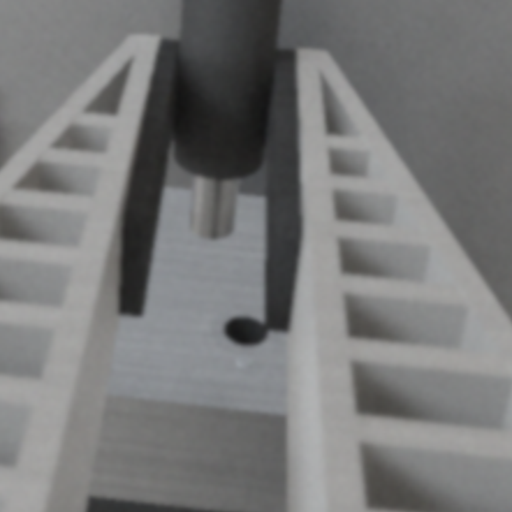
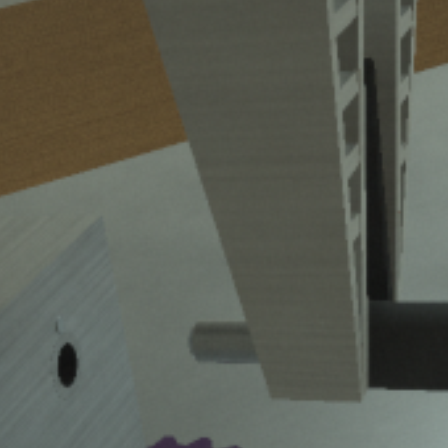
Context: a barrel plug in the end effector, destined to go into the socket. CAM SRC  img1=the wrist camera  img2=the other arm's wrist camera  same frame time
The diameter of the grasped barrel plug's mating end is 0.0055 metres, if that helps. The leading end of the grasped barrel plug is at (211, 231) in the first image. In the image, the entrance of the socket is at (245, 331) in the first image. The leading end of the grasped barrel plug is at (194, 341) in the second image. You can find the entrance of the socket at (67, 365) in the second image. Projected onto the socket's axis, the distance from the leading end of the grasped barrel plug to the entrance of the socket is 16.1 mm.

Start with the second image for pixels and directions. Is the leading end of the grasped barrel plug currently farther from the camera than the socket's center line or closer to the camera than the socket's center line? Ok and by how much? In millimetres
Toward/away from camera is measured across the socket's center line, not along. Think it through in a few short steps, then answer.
The second image: tip at (194, 341), socket at (67, 365)
The first image: tip at (211, 231), socket at (245, 331)
Let g be the gap along the axis, d the offset away from the second image's camera, and s the offset downward in the second image
s ≈ -3.5 mm
In the second image it looks 16.3 mm out along the axis: 0.89 g + 0.45 d + 0.01 s = 16.3
In the first image it looks -5.5 mm across the axis (right is positive): -0.91 d + 0.41 s = -5.5
Solving: g = 16.1 mm, d = 4.5 mm
So: 4.5 mm farther
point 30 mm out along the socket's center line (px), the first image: (268, 132)
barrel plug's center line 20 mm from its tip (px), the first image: (224, 87)
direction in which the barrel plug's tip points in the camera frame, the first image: [-0.04, 0.88, 0.48]
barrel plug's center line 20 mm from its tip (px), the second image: (343, 344)
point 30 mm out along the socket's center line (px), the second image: (285, 371)
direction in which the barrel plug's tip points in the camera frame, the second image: [-0.93, -0.05, 0.37]
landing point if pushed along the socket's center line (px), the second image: (82, 338)
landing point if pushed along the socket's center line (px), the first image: (202, 332)
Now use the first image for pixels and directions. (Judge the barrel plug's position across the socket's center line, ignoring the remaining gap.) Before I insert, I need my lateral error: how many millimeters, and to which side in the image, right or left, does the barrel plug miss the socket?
5.5 mm, left
